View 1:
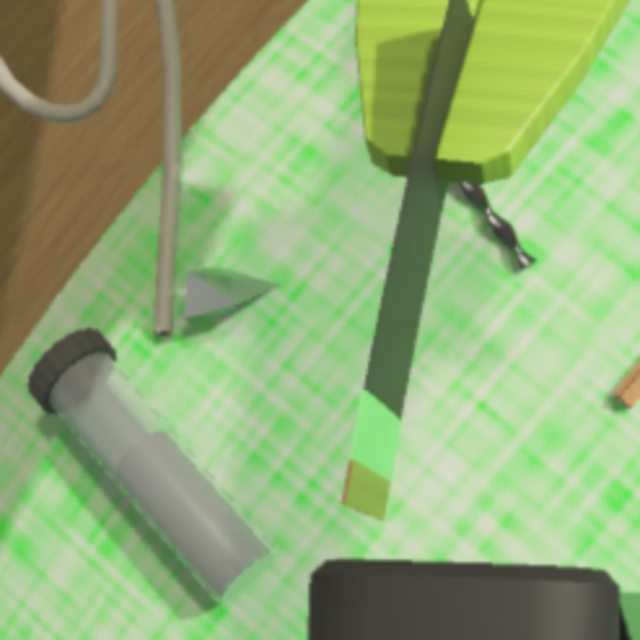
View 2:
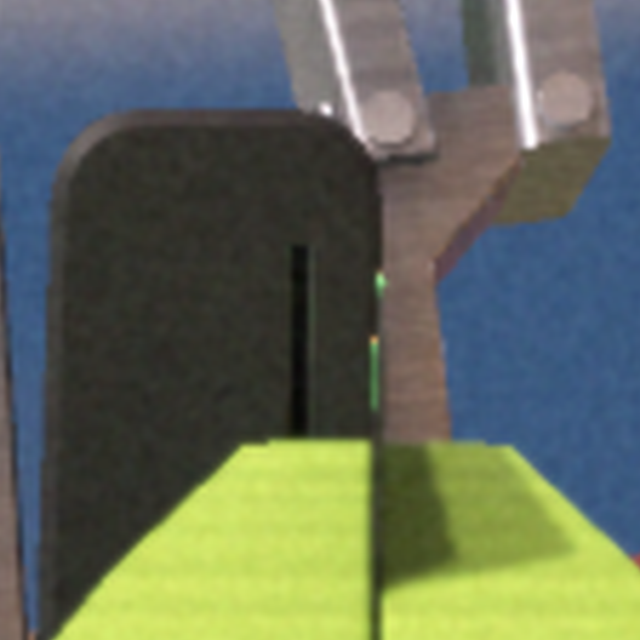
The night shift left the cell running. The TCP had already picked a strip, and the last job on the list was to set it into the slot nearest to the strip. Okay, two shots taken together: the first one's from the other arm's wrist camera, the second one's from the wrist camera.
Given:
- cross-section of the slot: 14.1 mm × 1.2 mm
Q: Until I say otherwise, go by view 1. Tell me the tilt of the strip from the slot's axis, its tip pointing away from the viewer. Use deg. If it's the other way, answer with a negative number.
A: 1

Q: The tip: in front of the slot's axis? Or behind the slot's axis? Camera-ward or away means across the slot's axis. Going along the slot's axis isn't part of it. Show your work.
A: Tip at (363, 513), slot at (413, 568)
Gap along the axis ≈ 4.9 mm
Pushed straight in, it lands at (361, 567)
Its miss has a component of 0.9 px away from the viewer
Scale that way ≈ 0.42 px/mm
Offset = 0.9 / 0.42 = 2.1 mm
So: Behind

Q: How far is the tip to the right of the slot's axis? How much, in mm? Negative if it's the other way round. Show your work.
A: Tip at (363, 513), slot at (413, 568)
Gap along the axis ≈ 4.9 mm
Pushed straight in, it lands at (361, 567)
Its miss has a component of 52.0 px to the left
Scale that way ≈ 11.06 px/mm
Offset = 52.0 / 11.06 = 4.7 mm
So: -4.7

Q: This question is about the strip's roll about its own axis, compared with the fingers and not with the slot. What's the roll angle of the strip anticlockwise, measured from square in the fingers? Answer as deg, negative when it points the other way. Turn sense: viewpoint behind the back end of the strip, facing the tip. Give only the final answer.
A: -1
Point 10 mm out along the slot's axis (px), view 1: (418, 457)
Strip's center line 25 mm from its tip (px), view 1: (413, 255)
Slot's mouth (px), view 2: (300, 347)
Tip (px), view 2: (378, 369)
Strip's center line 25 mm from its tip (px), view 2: (378, 427)
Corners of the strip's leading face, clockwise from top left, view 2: (377, 272), (383, 272), (379, 468), (372, 468)
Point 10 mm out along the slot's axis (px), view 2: (314, 364)
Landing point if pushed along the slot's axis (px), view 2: (369, 361)

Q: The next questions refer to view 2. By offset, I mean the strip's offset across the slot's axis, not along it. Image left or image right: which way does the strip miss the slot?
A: Image right

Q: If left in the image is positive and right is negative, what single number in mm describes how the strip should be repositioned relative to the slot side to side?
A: +5.0 mm

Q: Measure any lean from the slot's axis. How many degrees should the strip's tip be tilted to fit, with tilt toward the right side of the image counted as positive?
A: -7°

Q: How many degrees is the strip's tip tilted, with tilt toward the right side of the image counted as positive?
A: 7°
